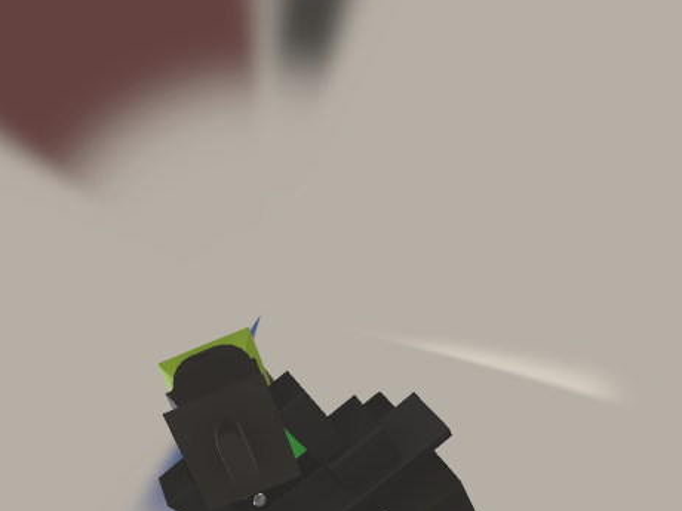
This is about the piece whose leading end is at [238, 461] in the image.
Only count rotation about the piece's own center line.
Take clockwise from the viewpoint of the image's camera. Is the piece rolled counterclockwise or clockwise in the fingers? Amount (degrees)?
clockwise, 19 degrees
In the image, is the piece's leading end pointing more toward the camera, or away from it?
toward
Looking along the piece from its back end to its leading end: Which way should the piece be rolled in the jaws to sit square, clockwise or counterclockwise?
clockwise
